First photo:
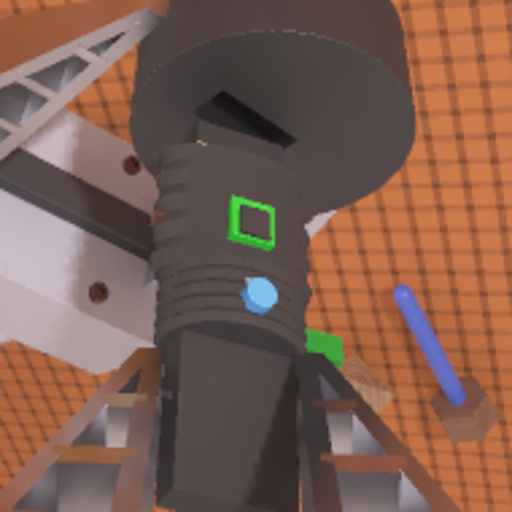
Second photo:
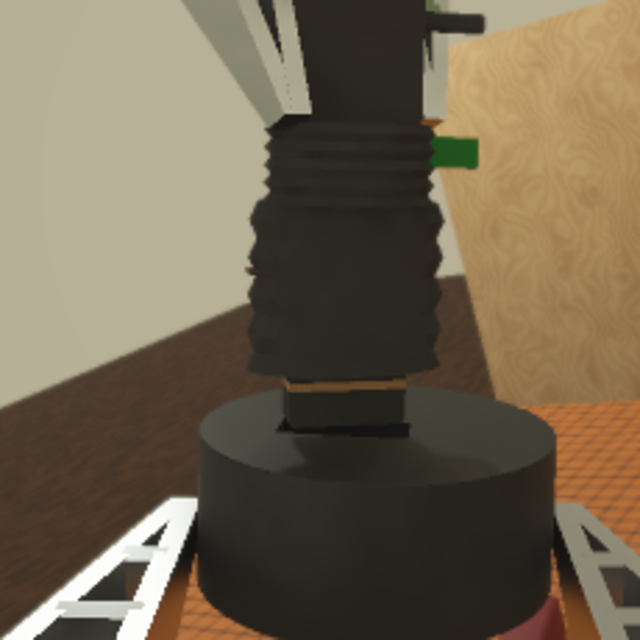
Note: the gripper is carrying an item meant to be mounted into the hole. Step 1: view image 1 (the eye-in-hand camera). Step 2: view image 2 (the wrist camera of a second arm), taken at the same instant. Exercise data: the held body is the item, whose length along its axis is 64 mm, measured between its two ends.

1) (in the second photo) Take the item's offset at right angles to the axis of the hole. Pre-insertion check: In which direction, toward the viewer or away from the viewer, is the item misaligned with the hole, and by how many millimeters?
Toward the viewer, 3 mm
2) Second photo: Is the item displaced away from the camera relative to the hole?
No
